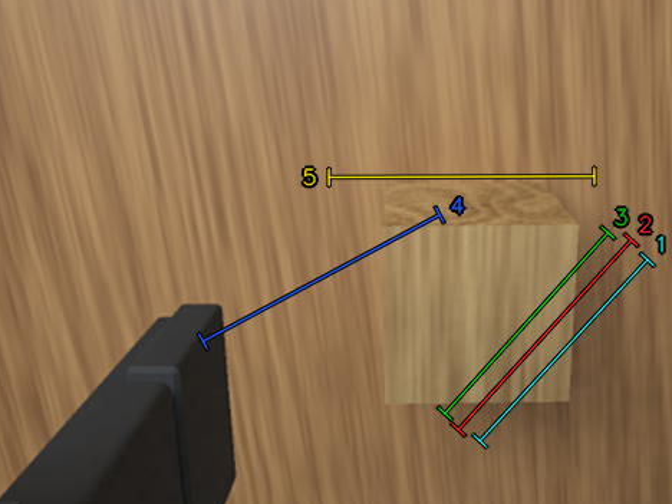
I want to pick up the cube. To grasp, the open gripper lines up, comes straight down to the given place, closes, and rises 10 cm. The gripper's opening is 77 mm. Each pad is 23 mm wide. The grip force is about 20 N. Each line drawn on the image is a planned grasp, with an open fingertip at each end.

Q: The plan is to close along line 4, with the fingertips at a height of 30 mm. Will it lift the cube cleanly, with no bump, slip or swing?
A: No.
